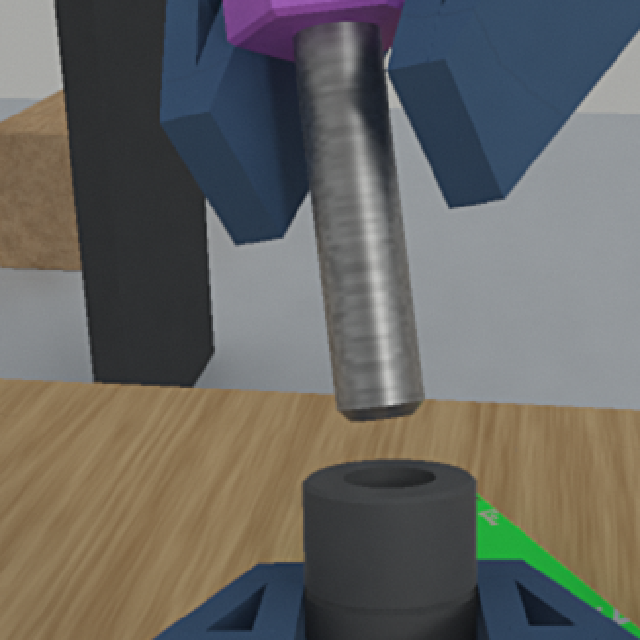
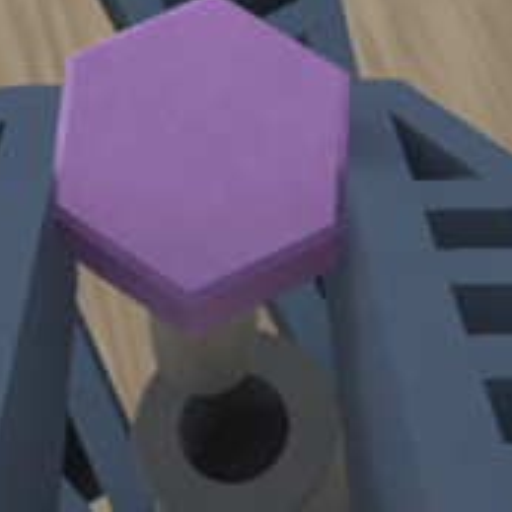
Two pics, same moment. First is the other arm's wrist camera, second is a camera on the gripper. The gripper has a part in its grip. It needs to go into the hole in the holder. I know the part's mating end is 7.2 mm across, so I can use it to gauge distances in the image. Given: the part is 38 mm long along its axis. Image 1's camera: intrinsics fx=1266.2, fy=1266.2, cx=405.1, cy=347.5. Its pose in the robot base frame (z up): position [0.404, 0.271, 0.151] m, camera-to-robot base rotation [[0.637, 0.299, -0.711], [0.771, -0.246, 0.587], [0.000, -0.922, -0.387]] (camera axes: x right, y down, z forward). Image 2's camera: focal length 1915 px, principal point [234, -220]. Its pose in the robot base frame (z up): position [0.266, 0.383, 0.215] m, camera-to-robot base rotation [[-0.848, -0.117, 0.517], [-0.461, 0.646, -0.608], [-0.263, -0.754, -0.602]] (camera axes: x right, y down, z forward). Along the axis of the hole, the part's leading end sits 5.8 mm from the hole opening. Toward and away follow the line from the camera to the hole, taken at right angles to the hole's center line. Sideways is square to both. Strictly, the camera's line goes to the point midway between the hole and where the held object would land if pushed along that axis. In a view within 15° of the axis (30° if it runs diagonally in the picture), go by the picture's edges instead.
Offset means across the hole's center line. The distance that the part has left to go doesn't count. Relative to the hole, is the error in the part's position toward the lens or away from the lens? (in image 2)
Away from the lens

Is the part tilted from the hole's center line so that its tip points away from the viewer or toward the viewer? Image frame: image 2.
Away

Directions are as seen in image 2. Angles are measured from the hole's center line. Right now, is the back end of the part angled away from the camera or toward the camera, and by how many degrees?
Toward the camera, 8.3 degrees

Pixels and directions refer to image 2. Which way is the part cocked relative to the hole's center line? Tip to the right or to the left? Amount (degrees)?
Left, 6.4 deg

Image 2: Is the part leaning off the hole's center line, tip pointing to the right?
No
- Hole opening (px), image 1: [389, 477]
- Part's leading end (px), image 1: [382, 418]
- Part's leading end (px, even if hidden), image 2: [204, 346]
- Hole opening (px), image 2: [233, 426]
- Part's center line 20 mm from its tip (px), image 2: [203, 250]
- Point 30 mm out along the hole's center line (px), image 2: [155, 251]
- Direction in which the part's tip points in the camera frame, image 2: [-0.01, 0.54, 0.84]
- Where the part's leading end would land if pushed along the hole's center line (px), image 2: [217, 376]
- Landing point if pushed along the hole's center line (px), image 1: [383, 488]
